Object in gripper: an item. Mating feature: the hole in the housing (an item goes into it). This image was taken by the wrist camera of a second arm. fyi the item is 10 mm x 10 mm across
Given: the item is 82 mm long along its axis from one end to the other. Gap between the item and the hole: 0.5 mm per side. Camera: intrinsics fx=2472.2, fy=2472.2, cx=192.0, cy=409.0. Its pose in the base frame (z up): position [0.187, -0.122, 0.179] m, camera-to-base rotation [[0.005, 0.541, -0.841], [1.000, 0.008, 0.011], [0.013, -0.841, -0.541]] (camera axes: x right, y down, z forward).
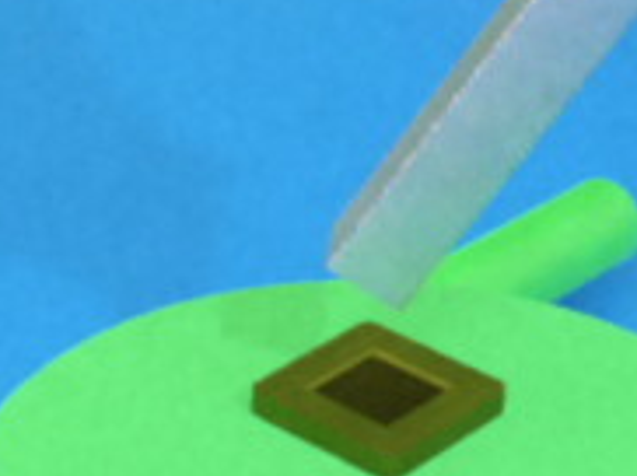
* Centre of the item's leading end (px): [366, 268]
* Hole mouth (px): [379, 386]
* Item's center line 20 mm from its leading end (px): [470, 135]
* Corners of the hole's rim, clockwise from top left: [310, 386], [372, 350], [448, 385], [385, 424]
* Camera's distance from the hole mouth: 27.9 cm
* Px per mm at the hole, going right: 8.9
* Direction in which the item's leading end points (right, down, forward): [-0.52, 0.68, 0.52]
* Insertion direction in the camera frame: [-0.01, 0.84, 0.54]
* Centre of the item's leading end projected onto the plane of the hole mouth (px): [360, 376]
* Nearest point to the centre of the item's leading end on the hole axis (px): [386, 277]
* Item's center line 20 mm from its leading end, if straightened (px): [376, 104]
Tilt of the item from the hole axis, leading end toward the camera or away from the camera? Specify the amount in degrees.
2° away
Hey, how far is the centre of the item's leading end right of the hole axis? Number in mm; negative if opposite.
-2
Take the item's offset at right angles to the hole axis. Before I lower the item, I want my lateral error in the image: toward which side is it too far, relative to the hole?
The left.
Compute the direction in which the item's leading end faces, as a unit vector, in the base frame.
[-0.08, -0.50, -0.86]
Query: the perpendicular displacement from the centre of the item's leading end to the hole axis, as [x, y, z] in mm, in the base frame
[2.0, 2.0, 0.0]
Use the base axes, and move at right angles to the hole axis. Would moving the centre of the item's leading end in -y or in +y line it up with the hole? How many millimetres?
2 mm +y
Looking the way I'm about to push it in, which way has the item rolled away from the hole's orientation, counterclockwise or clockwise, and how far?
Counterclockwise, 35°.
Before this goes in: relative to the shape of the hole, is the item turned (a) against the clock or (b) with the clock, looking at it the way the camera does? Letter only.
a
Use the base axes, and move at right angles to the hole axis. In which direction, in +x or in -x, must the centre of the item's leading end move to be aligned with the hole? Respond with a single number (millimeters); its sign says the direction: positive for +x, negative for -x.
+2
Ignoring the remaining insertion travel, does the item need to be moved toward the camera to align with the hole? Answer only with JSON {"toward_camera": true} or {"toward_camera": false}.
{"toward_camera": true}
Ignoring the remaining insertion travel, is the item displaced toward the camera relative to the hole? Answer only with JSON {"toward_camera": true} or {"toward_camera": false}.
{"toward_camera": false}
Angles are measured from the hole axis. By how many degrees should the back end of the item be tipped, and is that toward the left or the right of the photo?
31°, toward the left.
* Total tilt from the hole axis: 31°
